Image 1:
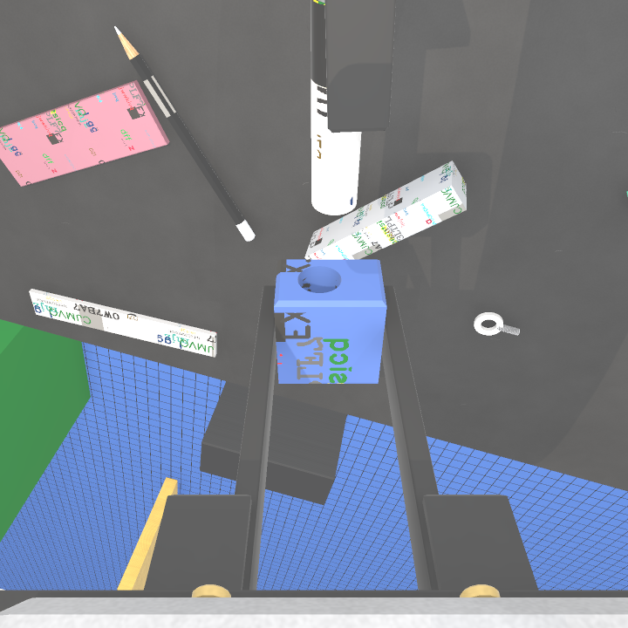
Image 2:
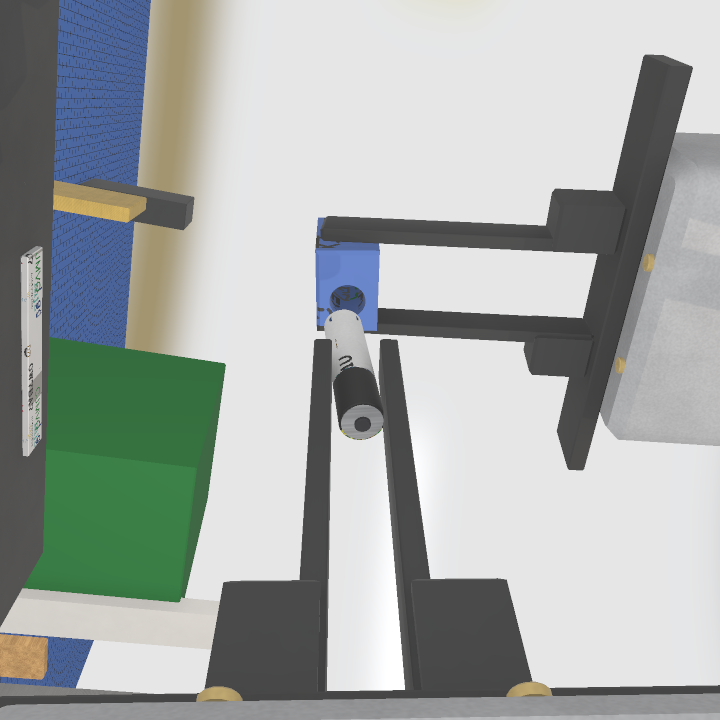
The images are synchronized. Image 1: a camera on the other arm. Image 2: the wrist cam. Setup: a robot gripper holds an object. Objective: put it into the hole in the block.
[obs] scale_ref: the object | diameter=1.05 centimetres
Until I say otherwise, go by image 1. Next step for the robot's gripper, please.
Tilt the object's rear end 5.4° away from the camera, pivoting on its tip. Shift the object 0.0032 m left and 0.0016 m toward the camera. Then push it straight in.
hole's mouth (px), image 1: (319, 279)
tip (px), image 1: (334, 202)
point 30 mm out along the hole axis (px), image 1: (320, 171)
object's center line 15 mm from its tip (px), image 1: (335, 144)
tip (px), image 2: (342, 325)
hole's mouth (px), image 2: (347, 301)
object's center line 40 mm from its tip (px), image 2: (360, 411)
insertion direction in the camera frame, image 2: [-0.03, -0.53, 0.85]
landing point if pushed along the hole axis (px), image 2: (342, 291)
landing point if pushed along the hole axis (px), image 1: (332, 275)

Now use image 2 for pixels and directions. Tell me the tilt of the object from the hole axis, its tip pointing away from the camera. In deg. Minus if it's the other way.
-0.2

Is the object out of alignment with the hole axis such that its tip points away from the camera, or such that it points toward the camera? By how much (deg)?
toward, 0.2°
